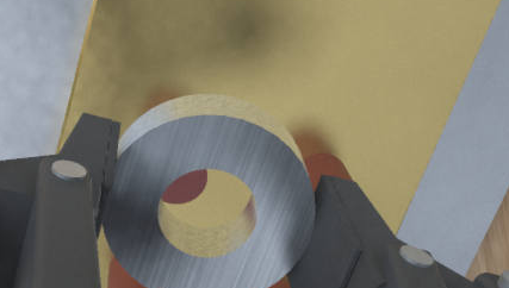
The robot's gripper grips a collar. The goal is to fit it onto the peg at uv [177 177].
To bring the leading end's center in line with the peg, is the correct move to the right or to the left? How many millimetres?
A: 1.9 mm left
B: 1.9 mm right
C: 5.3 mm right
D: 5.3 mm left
D

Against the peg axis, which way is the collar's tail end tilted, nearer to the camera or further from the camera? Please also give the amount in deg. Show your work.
Leading end at (205, 186)
10 mm back along its center line: (207, 213)
If it were straight, that would be at (210, 214)
The difference has a component of 1.5 px nearer to the camera
At about 5.25 px/mm, that's 1.5 / 5.25 = 0.3 mm
Its tail end leans asin(0.3 / 10) = 2° that way, so its leading end points further from the camera
Answer: nearer, 2 degrees

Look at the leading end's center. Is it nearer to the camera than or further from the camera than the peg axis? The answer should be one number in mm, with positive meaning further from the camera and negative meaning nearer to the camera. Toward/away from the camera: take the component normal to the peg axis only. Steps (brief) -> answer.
Leading end at (205, 186), peg at (177, 177)
Gap along the axis ≈ 30.0 mm
Pushed straight on, it lands at (194, 121)
Its miss has a component of 53.1 px nearer to the camera
Scale that way ≈ 4.14 px/mm
Offset = 53.1 / 4.14 = 12.8 mm
Answer: -12.8

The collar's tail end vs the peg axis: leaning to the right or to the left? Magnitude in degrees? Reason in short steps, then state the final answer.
Leading end at (205, 186)
10 mm back along its center line: (207, 213)
If it were straight, that would be at (210, 214)
The difference has a component of 3.0 px to the left
At about 6.02 px/mm, that's 3.0 / 6.02 = 0.5 mm
Its tail end leans asin(0.5 / 10) = 3° that way, so its leading end points to the right
Answer: left, 3 degrees
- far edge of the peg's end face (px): (181, 204)
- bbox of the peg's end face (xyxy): [147, 150, 207, 204]
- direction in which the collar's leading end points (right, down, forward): [0.03, -0.35, 0.94]
